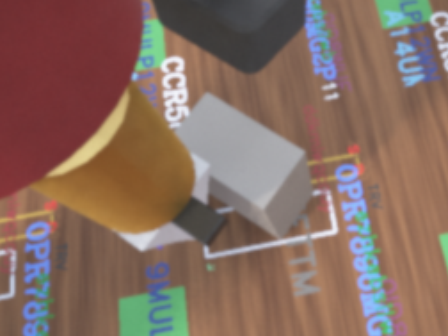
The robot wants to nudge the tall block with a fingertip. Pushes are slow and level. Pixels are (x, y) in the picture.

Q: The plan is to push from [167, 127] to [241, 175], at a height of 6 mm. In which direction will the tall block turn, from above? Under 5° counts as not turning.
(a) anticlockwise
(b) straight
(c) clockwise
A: b
